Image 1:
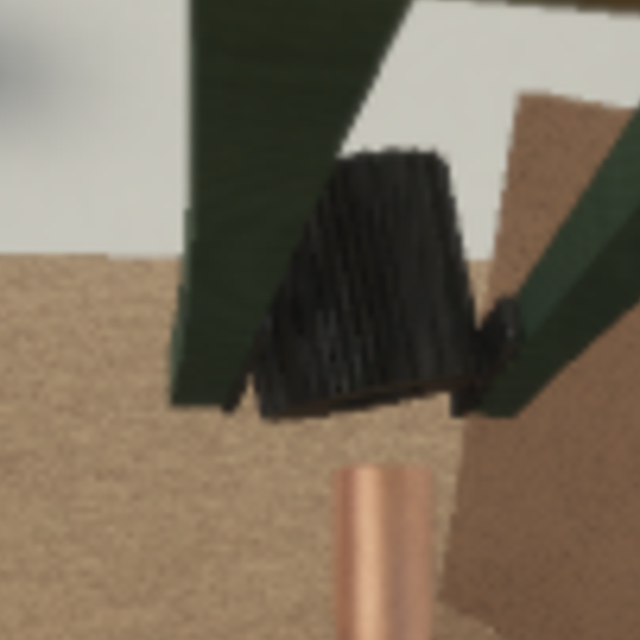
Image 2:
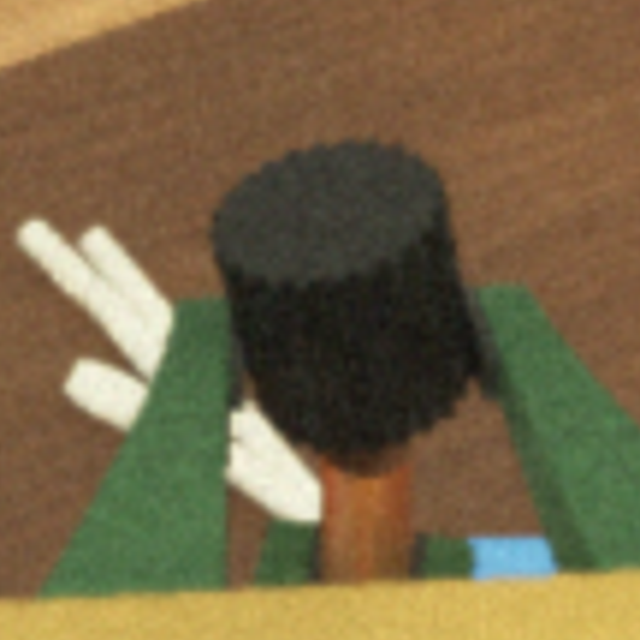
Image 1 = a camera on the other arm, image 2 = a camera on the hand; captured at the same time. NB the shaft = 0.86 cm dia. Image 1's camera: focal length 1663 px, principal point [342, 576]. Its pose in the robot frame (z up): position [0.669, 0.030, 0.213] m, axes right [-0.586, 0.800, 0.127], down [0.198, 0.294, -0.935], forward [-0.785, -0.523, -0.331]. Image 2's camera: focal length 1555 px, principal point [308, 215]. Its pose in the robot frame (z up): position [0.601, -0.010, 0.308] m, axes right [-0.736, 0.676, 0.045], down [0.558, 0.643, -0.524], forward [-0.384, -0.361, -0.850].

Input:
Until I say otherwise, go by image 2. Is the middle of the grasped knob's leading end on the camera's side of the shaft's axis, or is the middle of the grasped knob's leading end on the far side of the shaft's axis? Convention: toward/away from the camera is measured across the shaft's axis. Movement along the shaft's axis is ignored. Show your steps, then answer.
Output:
Image 2: leading end at [365, 376], shaft at [366, 444]
Image 1: leading end at [374, 398], shaft at [382, 470]
Let g be the gap along the axis, d the offset away from image 2's camera, and s the offset to the right in image 2
s ≈ -0.2 mm
In image 2 it looks 6.1 mm out along the axis: 0.73 g + 0.68 d = 6.1
In image 1 it looks 6.2 mm out along the axis: 0.99 g - 0.11 d - 0.02 s = 6.2
Solving: g = 6.5 mm, d = 2.0 mm
Final answer: far side
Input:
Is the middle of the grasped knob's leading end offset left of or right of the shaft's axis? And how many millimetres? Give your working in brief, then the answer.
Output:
Leading end at [365, 376], shaft at [366, 444]
Gap along the axis ≈ 6.5 mm
Pushed straight on, it lands at [365, 429]
Its miss has a component of 1.8 px left
Scale that way ≈ 10.79 px/mm
Offset = 1.8 / 10.79 = 0.2 mm
Final answer: left, 0.2 mm
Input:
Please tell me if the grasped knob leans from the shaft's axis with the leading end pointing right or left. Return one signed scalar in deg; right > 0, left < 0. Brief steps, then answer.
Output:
Leading end at [365, 376]
10 mm back along its center line: [345, 291]
If it were straight, that would be at [366, 287]
The difference has a component of 20.9 px left
At about 11.47 px/mm, that's 20.9 / 11.47 = 1.8 mm
Its tail end leans asin(1.8 / 10) = 10° that way, so its leading end points right
Final answer: +10
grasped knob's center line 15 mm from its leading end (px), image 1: [341, 229]
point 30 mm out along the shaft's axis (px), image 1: [376, 125]
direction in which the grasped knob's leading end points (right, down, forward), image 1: [0.19, 0.98, 0.01]
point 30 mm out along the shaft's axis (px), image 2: [369, 169]
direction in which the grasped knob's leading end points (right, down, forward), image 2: [0.20, 0.79, 0.57]
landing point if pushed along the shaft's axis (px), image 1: [375, 473]
